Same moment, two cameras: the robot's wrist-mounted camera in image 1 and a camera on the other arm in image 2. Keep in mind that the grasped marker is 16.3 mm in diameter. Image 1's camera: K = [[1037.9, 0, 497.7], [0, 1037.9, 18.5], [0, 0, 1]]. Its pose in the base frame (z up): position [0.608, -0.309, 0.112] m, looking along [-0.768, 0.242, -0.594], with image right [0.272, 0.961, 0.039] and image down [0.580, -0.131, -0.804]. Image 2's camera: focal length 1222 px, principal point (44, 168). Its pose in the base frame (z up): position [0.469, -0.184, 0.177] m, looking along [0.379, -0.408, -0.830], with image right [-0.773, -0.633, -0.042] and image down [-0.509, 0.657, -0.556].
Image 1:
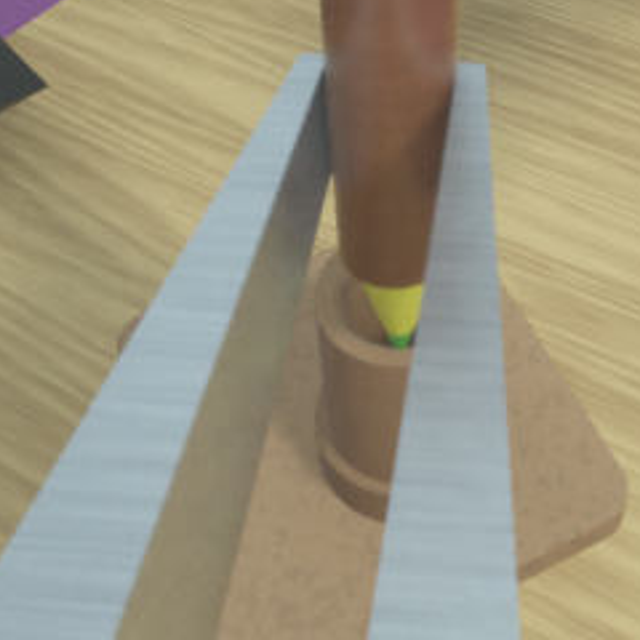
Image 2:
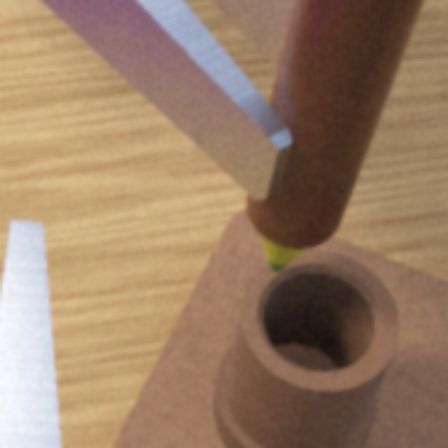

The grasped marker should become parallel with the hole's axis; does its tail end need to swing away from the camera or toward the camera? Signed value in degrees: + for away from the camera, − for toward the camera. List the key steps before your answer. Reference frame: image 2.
Leading end at (275, 267)
50 mm back along its center line: (323, 112)
If it were straight, that would be at (314, 105)
The difference has a component of 4.2 px toward the camera
At about 5.31 px/mm, that's 4.2 / 5.31 = 0.8 mm
Its tail end leans asin(0.8 / 50) = 1° that way, so its leading end points away from the camera
Answer: 1
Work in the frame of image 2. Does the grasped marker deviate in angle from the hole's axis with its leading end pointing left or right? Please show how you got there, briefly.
Leading end at (275, 267)
50 mm back along its center line: (323, 112)
If it were straight, that would be at (314, 105)
The difference has a component of 10.6 px right
At about 6.8 px/mm, that's 10.6 / 6.8 = 1.6 mm
Its tail end leans asin(1.6 / 50) = 2° that way, so its leading end points left
Answer: Left
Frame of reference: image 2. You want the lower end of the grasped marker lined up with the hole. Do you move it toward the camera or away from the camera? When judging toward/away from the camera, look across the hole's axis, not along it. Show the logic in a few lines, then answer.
Image 2: leading end at (275, 267), hole at (319, 317)
Image 1: leading end at (400, 346), hole at (403, 290)
Let g be the gap along the axis, d the offset away from image 2's camera, and s the offset to the right in image 2
s ≈ -9.9 mm
In image 2 it looks 6.2 mm out along the axis: 0.48 g + 0.88 d + 0.04 s = 6.2
In image 1 it looks -8.1 mm out along the axis: 0.63 g - 0.39 d + 0.67 s = -8.1
Solving: g = 1.7 mm, d = 6.6 mm
Answer: Toward
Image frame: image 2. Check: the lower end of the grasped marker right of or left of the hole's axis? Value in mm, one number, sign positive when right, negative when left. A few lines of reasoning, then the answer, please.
Leading end at (275, 267), hole at (319, 317)
Gap along the axis ≈ 1.8 mm
Pushed straight in, it lands at (274, 272)
Its miss has a component of 55.6 px left
Scale that way ≈ 5.59 px/mm
Offset = 55.6 / 5.59 = 9.9 mm
Answer: -9.9
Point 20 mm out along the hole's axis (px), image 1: (401, 204)
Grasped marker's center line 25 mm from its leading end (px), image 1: (396, 228)
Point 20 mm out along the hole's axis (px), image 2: (337, 263)
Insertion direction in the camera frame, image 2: [0.04, 0.56, 0.83]
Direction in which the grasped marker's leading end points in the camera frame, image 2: [0.02, 0.54, 0.84]
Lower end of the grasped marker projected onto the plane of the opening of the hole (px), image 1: (400, 353)
